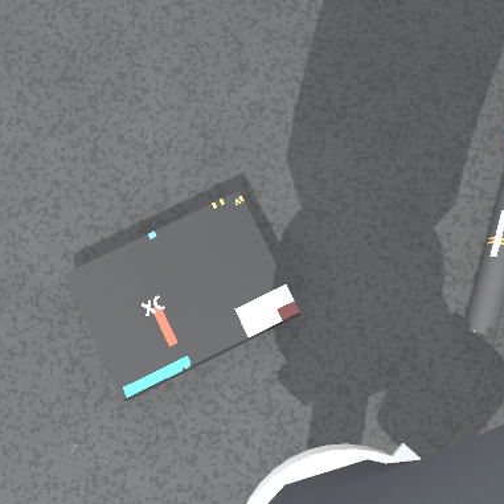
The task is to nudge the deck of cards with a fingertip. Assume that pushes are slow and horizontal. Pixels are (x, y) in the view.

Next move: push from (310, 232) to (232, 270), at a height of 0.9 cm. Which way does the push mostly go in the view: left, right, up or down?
left

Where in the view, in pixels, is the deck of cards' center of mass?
(183, 295)

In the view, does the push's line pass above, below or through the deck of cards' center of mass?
Through it

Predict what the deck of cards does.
It slides along with almost no turn.
